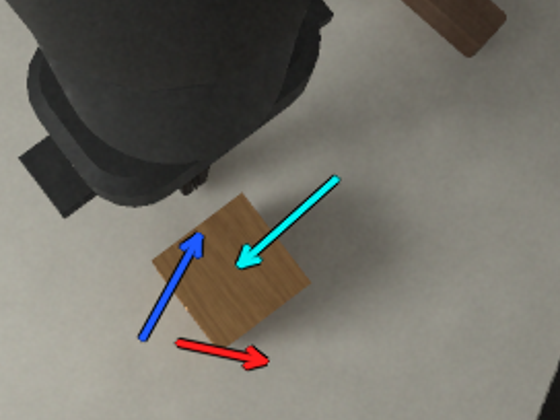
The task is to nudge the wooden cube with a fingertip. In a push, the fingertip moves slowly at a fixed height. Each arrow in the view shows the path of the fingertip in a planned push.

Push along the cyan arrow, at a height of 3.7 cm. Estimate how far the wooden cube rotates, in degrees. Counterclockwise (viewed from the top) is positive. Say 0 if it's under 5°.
0
